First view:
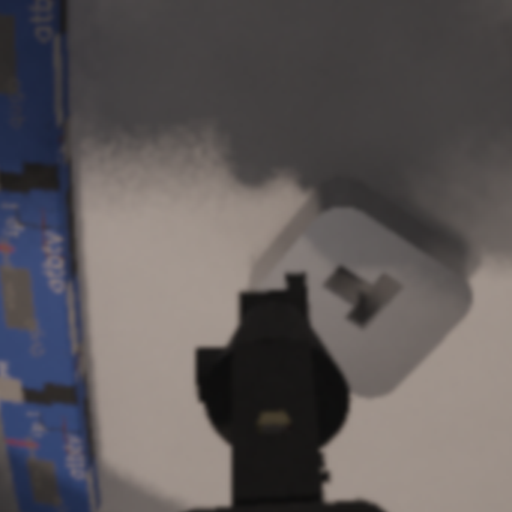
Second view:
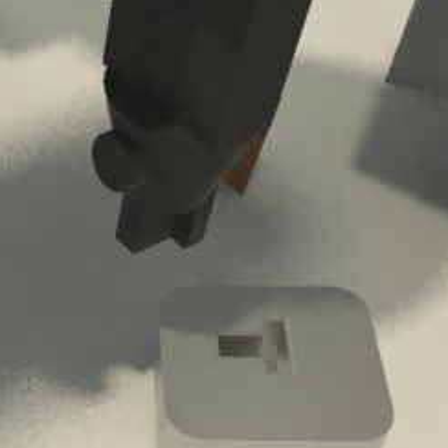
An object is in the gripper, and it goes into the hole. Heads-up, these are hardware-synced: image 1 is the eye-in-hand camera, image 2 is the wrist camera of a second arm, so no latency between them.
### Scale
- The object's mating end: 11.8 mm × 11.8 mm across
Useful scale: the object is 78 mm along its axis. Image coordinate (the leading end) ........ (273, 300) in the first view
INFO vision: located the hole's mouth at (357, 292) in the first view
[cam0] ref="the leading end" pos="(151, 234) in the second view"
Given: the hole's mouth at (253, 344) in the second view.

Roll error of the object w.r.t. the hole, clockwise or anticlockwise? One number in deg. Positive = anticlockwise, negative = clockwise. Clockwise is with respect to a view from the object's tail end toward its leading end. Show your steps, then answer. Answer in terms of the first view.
Across its leading end, its midline runs from (241, 301) to (306, 298)
Matched to the hole, that would run from (246, 284) to (300, 314)
So it's rolled about 38° anticlockwise
Answer: 38
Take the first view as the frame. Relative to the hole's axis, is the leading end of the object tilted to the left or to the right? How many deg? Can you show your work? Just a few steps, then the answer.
Leading end at (273, 300)
30 mm back along its center line: (277, 420)
If it were straight, that would be at (260, 409)
The difference has a component of 17.9 px to the right
At about 6.96 px/mm, that's 17.9 / 6.96 = 2.6 mm
Its tail end leans asin(2.6 / 30) = 5° that way, so its leading end points to the left
Answer: 5° left
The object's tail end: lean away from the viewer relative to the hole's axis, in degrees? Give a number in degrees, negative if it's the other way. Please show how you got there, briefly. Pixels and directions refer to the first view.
If it were straight, the object would be seen about 33° from end-on
It's seen about 36° from end-on
Its tail end leans 36 - 33 = 3° away from the viewer, so its leading end points toward the viewer
Answer: 3
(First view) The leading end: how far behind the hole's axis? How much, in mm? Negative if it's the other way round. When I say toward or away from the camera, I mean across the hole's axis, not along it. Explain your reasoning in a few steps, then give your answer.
The first view: leading end at (273, 300), hole at (357, 292)
The second view: leading end at (151, 234), hole at (253, 344)
Let g be the gap along the axis, d the offset away from the first view's camera, and s the offset to the right in the first view
s ≈ -15.5 mm
In the first view it looks 1.1 mm out along the axis: 0.53 g + 0.85 d + 0.07 s = 1.1
In the second view it looks 14.4 mm out along the axis: 0.69 g - 0.48 d + 0.54 s = 14.4
Solving: g = 24.3 mm, d = -12.6 mm
Answer: -12.6
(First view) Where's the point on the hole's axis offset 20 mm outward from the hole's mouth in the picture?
(359, 349)
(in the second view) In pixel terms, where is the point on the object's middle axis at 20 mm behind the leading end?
(175, 131)
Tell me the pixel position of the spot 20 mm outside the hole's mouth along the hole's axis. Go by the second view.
(272, 261)
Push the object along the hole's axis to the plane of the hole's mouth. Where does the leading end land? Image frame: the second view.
(142, 336)
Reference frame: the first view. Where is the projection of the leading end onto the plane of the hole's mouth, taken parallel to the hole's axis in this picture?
(282, 234)
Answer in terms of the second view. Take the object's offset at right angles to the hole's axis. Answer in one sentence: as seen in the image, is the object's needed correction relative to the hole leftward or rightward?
Its needed correction is rightward.
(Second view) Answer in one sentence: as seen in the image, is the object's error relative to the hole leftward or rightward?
Its error is leftward.
